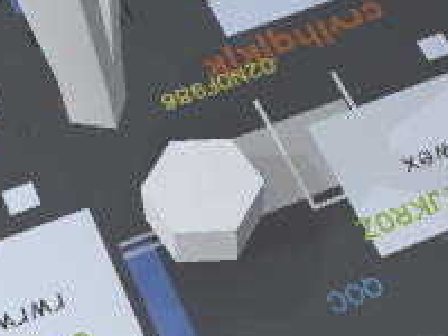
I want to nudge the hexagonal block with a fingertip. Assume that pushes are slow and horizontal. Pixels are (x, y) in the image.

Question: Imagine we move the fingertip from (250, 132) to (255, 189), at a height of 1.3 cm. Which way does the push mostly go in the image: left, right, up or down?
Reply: down

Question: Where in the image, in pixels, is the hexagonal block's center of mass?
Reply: (203, 200)

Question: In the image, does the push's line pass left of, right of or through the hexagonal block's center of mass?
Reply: Right of it

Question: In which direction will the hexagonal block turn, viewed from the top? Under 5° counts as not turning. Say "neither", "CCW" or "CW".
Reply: CW
